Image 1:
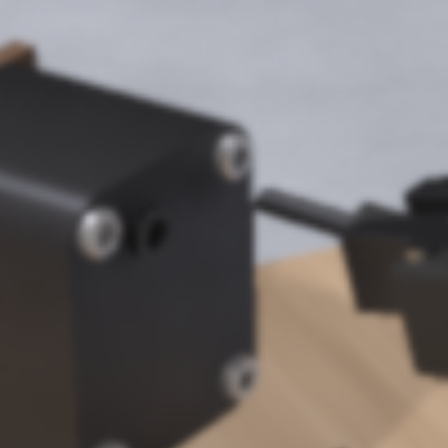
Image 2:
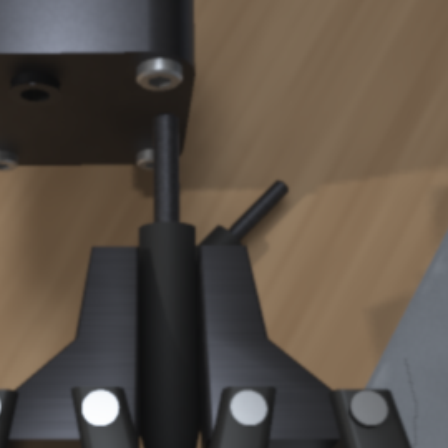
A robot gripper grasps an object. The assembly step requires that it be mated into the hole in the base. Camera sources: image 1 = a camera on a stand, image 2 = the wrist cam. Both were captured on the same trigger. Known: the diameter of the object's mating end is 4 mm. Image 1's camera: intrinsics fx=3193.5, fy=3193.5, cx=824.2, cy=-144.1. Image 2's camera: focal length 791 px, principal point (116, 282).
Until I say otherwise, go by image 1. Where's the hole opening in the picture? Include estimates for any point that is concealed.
(156, 234)
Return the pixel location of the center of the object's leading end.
(260, 199)
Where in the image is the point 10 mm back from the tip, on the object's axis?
(316, 216)
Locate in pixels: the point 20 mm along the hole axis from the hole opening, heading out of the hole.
(271, 268)
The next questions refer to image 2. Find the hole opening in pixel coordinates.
(35, 95)
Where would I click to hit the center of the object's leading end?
(165, 116)
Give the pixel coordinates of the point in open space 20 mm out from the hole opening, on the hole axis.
(32, 220)
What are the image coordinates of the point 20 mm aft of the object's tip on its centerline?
(167, 241)
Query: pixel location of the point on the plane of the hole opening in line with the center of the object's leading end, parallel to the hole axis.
(165, 99)
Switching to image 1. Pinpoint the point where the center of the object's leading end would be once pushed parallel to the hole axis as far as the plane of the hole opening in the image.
(245, 194)
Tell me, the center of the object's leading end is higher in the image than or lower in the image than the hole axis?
higher
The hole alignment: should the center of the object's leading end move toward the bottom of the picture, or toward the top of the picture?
down
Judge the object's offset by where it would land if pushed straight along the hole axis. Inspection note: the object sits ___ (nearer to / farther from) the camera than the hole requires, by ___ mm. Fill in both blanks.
Farther from, 18.1 mm
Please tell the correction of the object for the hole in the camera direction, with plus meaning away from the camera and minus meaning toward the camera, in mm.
-18.1 mm
